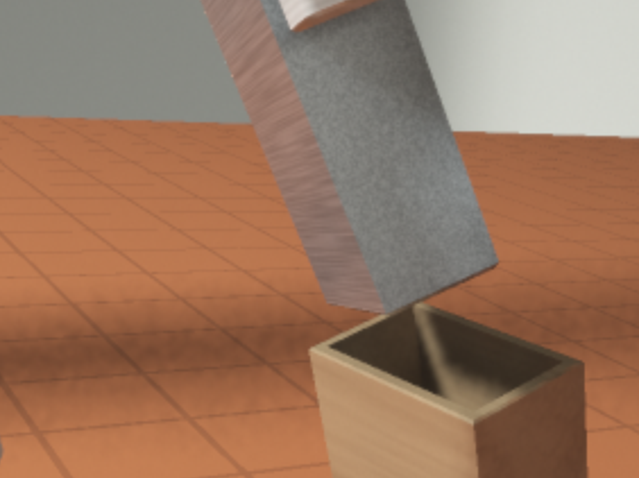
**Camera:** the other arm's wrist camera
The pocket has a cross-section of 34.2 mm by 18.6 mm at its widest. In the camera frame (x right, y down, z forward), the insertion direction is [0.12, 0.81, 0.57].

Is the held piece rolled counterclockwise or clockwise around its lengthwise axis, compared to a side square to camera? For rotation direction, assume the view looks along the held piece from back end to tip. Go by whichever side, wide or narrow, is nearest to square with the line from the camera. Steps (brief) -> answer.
Across its tip, its midline runs from (359, 310) to (455, 266)
Square to the camera, that would run from (357, 308) to (458, 267)
So it's rolled about 16° counterclockwise
Answer: counterclockwise

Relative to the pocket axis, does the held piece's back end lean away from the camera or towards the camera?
away

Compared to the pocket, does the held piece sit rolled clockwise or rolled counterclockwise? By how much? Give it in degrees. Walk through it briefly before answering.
Across its tip, its midline runs from (359, 310) to (455, 266)
Matched to the pocket, that would run from (366, 310) to (446, 267)
So it's rolled about 19° clockwise
Answer: clockwise, 19°

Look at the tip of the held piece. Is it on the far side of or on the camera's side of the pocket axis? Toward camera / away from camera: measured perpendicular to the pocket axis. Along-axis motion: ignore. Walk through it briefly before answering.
Tip at (407, 288), pocket at (440, 353)
Gap along the axis ≈ 12.6 mm
Pushed straight in, it lands at (417, 365)
Its miss has a component of 8.9 px towards the camera
Scale that way ≈ 2.97 px/mm
Offset = 8.9 / 2.97 = 3.0 mm
Answer: camera's side

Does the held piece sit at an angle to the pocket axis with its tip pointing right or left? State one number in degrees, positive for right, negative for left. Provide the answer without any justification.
15

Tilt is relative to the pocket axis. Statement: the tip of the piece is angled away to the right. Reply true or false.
true
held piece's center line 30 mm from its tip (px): (327, 83)
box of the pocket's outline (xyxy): [326, 305, 564, 411]
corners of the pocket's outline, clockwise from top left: (326, 346), (413, 305), (564, 361), (473, 411)
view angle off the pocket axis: 63°
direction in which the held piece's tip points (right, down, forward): [0.37, 0.87, 0.33]
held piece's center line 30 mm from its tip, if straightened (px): (381, 75)
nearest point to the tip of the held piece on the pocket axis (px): (432, 277)
